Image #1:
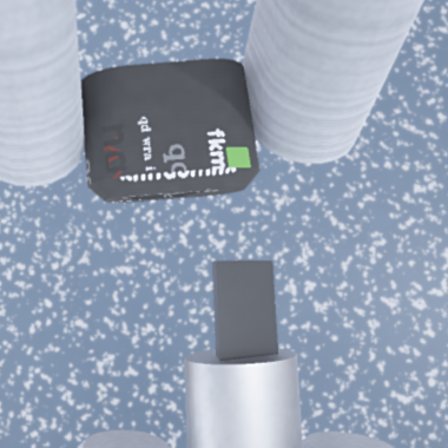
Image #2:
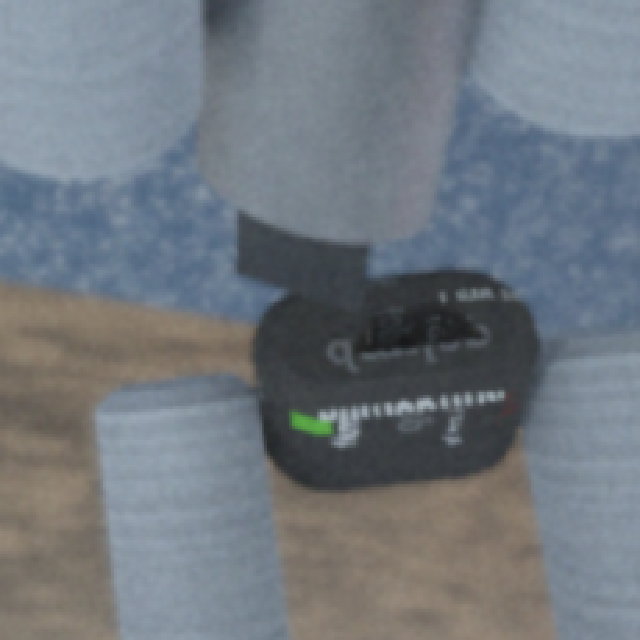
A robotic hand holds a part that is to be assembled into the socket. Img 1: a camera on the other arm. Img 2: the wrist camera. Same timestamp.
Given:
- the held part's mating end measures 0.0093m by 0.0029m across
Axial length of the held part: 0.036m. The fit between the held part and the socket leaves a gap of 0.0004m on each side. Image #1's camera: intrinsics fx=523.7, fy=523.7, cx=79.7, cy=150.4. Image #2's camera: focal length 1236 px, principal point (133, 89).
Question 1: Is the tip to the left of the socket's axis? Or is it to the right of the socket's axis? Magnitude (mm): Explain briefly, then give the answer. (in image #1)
Tip at (237, 260), socket at (162, 196)
Gap along the axis ≈ 8.8 mm
Pushed straight in, it lands at (227, 191)
Its miss has a component of 64.9 px to the right
Scale that way ≈ 7.89 px/mm
Offset = 64.9 / 7.89 = 8.2 mm
=> 8.2 mm right

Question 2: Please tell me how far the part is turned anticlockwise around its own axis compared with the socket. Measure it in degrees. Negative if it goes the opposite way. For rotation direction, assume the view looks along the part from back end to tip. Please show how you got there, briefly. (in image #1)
Across its tip, its midline runs from (209, 260) to (263, 259)
Matched to the socket, that would run from (201, 260) to (272, 260)
So it's rolled about 27° clockwise
=> -27

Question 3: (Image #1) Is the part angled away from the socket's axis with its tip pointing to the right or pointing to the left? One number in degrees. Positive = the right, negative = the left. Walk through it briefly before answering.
Tip at (237, 260)
20 mm back along its center line: (245, 431)
If it were straight, that would be at (261, 433)
The difference has a component of 15.7 px to the left
At about 8.79 px/mm, that's 15.7 / 8.79 = 1.8 mm
Its back end leans asin(1.8 / 20) = 5° that way, so its tip points to the right
=> 5

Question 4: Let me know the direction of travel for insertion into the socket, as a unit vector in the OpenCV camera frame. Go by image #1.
[-0.08, -0.97, 0.22]

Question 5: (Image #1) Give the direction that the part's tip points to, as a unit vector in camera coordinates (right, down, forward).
[0.00, -0.98, 0.17]

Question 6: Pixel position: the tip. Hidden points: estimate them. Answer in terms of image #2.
(303, 279)

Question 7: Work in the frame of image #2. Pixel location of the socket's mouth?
(414, 326)

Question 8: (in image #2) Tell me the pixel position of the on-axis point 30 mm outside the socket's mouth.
(439, 73)

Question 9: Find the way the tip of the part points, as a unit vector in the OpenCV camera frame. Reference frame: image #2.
[0.05, 0.68, 0.73]

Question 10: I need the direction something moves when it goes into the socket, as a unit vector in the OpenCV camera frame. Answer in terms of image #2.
[0.12, 0.64, 0.76]

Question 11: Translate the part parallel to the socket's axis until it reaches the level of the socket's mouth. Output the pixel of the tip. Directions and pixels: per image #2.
(305, 339)

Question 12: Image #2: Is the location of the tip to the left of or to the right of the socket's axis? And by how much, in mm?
8.2 mm left
